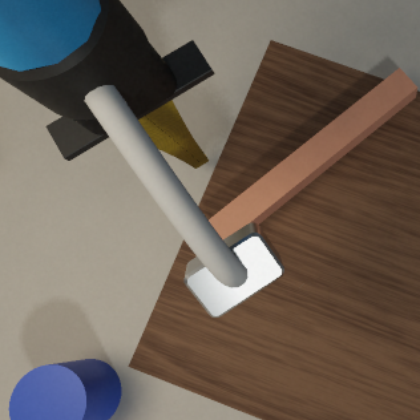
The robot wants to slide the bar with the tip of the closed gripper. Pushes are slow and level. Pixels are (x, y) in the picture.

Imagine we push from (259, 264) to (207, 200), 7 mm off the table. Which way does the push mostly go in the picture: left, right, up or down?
up

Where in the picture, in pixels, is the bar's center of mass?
(315, 157)

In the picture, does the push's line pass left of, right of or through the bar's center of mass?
Left of it

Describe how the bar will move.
It slides, and turns clockwise by about 20° (seen from above).
